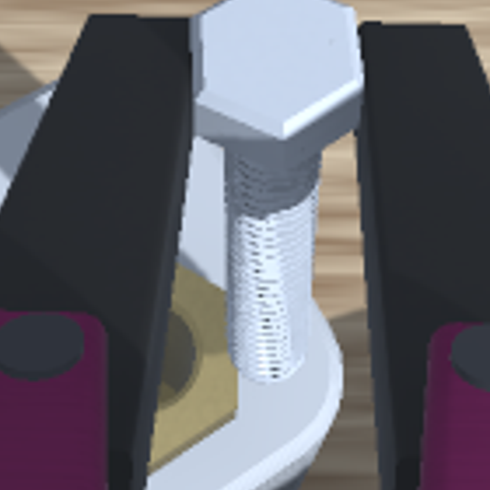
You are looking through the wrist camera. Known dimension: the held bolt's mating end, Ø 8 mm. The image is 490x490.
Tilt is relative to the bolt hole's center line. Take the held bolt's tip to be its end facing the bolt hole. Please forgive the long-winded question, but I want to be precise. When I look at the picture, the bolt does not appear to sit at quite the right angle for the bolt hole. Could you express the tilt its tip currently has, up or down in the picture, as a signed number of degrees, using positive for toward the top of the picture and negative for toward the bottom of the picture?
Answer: -10°

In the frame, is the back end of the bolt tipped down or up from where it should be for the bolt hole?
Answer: up

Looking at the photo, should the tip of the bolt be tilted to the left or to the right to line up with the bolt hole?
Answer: To the left.

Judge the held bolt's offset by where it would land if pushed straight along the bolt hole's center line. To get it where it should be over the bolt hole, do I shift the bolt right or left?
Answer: left

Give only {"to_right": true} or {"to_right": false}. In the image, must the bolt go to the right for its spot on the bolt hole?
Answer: {"to_right": false}
